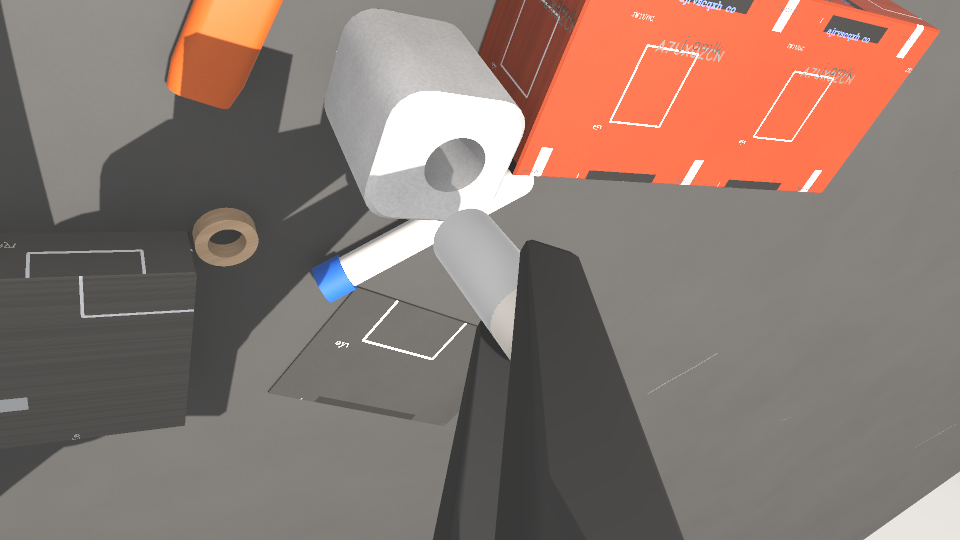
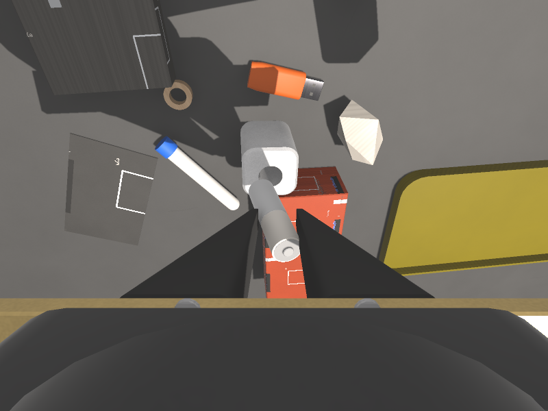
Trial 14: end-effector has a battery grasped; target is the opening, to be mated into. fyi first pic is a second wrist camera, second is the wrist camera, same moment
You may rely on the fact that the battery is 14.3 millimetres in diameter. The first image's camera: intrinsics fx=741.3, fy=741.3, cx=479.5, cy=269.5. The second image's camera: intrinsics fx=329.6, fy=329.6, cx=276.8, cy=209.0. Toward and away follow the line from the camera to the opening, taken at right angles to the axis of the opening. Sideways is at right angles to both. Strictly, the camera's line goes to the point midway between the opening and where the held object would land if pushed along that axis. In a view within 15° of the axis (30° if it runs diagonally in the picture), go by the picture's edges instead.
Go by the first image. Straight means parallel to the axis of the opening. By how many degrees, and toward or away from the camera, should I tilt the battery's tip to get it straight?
8 degrees, toward the camera.

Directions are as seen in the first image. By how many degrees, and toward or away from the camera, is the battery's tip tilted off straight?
8 degrees, away from the camera.

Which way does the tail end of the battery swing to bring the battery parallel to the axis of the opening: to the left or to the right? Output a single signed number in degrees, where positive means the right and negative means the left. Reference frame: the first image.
-6

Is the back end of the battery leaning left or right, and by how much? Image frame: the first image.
Right, 6°

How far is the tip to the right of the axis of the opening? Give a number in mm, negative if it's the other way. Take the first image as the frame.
-6.3

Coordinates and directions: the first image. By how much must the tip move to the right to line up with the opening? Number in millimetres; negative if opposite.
6.3

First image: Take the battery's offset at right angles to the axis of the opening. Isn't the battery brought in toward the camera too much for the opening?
No

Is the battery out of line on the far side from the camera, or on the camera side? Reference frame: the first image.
On the far side from the camera, 3.7 mm.
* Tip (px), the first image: x=463, y=237
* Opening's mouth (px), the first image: x=455, y=165
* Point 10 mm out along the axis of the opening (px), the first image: x=471, y=192
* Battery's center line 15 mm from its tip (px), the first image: x=493, y=274
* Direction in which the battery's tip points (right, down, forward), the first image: [-0.41, -0.53, 0.74]
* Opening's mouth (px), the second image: x=270, y=176
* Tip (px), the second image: x=260, y=189
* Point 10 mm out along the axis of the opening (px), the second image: x=272, y=185
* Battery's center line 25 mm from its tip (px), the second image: x=272, y=216
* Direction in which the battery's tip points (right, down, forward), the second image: [-0.28, -0.58, 0.77]
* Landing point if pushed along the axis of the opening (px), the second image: x=259, y=174
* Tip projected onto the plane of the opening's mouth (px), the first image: x=437, y=189
